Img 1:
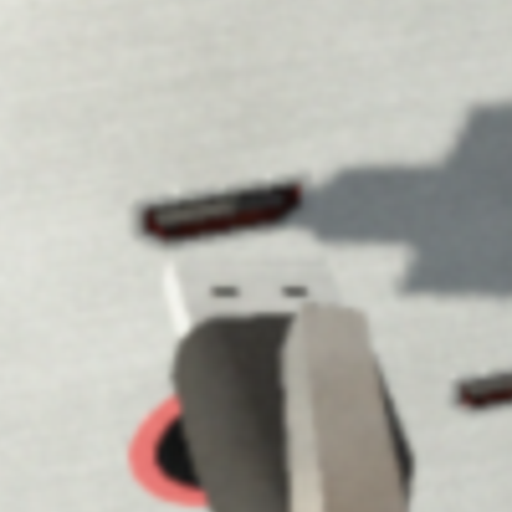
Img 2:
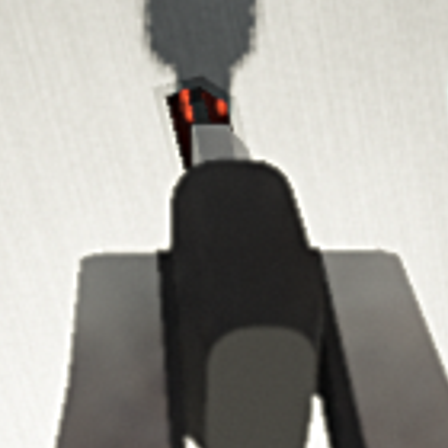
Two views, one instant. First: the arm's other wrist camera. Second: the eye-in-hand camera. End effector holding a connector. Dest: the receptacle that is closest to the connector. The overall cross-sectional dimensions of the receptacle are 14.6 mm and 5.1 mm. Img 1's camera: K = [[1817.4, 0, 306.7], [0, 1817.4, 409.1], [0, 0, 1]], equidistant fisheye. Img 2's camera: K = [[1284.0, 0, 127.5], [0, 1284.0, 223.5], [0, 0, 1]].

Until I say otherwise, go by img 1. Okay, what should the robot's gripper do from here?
Twist the connector 14 degrees counterclockwise, as seen from its rear end. Then slide it straight in.
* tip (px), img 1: [242, 275]
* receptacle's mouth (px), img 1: [222, 214]
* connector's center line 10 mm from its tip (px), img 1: [270, 359]
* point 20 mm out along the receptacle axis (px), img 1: [277, 379]
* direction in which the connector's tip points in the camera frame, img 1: [-0.25, -0.74, 0.62]
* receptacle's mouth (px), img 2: [211, 163]
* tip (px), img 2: [219, 202]
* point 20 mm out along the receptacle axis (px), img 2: [232, 273]
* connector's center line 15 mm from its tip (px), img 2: [236, 292]
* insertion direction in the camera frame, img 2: [-0.02, -0.45, 0.89]
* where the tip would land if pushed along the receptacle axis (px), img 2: [211, 163]
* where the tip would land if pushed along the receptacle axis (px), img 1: [222, 214]
